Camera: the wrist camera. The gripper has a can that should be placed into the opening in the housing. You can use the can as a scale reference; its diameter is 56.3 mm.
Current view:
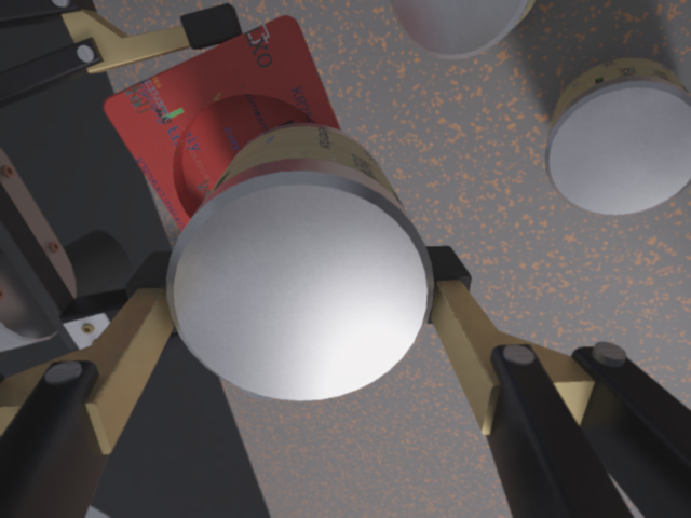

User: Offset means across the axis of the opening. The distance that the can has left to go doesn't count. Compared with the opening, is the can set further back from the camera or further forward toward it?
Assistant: Further back

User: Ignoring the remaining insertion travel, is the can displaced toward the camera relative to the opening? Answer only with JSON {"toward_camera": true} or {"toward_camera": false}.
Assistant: {"toward_camera": false}

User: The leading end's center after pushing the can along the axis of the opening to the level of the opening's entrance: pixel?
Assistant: [306, 197]

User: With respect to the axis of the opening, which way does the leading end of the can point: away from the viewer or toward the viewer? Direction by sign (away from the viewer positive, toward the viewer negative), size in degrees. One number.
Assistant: 0.5

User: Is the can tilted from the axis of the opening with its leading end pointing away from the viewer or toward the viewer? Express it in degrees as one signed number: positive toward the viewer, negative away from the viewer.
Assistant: -0.5

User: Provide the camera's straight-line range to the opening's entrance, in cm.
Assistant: 15.6 cm

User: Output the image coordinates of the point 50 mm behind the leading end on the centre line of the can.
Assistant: [304, 279]

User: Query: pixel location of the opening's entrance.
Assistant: [257, 181]

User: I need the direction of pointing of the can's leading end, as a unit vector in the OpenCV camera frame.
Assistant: [-0.07, -0.44, 0.90]

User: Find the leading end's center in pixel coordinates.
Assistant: [306, 208]

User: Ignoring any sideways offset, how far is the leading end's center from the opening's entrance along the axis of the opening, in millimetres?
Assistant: 11.7 mm
